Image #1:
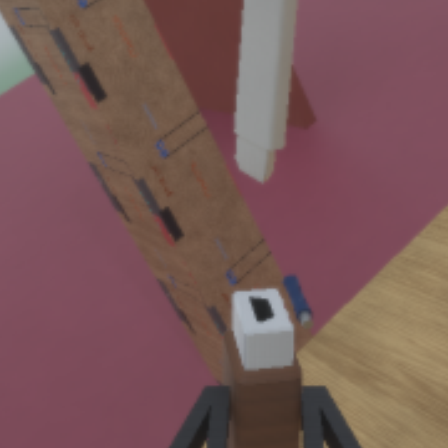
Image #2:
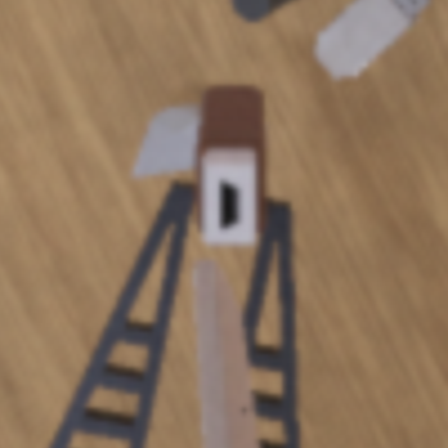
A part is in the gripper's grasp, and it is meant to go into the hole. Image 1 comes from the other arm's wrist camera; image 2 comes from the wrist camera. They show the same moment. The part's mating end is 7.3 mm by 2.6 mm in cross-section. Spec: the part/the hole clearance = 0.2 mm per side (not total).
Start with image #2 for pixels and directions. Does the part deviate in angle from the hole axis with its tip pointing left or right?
left

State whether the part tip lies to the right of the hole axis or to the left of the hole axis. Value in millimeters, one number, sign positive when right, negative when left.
-1.5

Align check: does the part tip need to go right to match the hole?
yes

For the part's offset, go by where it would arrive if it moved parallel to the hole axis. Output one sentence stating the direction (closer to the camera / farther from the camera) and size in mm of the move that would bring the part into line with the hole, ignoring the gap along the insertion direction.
Move it 1.5 mm closer to the camera.

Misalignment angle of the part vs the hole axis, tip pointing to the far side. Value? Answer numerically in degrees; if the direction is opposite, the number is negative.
0

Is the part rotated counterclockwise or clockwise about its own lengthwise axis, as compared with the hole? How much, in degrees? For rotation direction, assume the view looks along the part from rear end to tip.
26° counterclockwise
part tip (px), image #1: (255, 174)
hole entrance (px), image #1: (262, 308)
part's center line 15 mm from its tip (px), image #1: (264, 74)
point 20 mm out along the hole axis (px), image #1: (264, 188)
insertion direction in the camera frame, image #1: [-0.02, 0.95, 0.30]
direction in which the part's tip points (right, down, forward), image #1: [-0.08, 0.95, 0.30]
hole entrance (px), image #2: (230, 205)
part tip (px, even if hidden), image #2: (215, 275)
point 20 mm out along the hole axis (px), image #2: (228, 257)
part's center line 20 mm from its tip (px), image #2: (222, 343)
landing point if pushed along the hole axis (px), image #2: (219, 214)
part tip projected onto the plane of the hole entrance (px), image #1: (253, 314)
